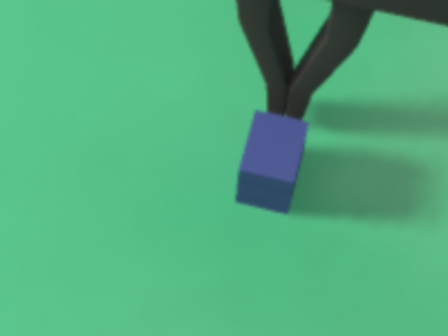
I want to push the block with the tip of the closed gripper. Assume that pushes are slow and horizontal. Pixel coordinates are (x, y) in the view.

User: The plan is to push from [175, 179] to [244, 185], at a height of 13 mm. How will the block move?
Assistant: It slides, and turns counterclockwise by about 25° (seen from above).
